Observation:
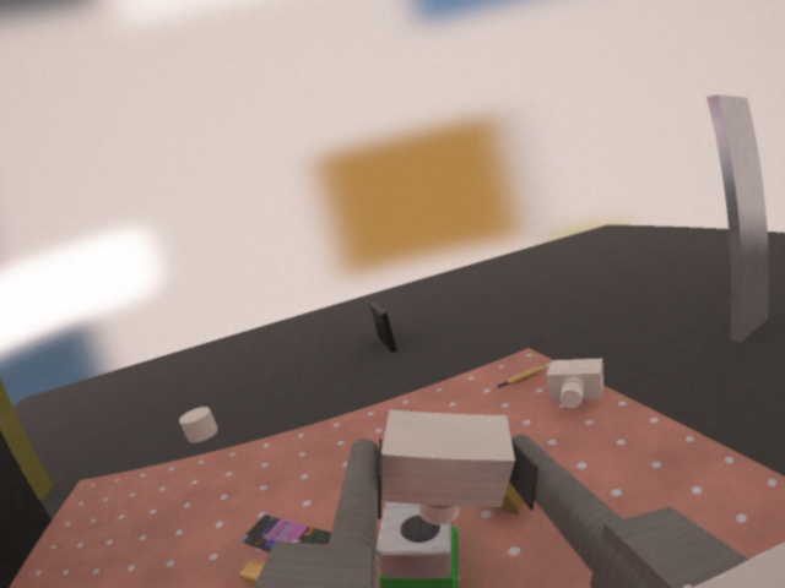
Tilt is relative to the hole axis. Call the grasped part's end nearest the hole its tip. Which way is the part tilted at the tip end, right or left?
Left
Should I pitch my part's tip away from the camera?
No.
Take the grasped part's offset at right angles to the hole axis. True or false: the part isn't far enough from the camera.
True
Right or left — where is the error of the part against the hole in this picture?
Right
